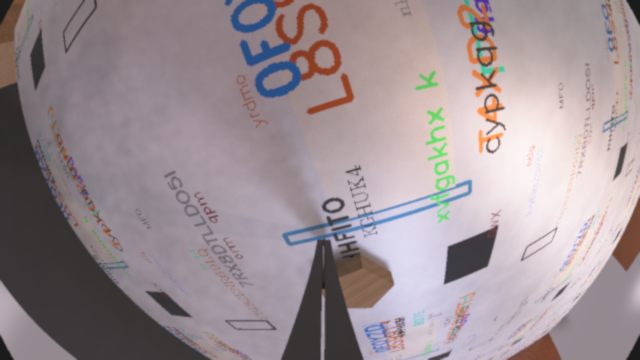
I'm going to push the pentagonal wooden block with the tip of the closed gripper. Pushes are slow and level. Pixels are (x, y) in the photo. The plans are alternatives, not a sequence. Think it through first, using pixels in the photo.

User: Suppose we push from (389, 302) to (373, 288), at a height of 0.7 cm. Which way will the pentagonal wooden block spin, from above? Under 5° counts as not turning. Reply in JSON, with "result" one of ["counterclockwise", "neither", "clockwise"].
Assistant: Center of mass: (354, 286)
Looking along the push, its line passes 1.0 cm right of the center of mass.
Pushing on the right turns it counterclockwise.
Answer: {"result": "counterclockwise"}

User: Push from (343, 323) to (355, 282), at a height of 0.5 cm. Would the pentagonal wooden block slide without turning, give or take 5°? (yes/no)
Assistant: Center of mass: (354, 286)
The line of the push goes through the center of mass.
That leaves almost no lever to turn it.
Answer: yes
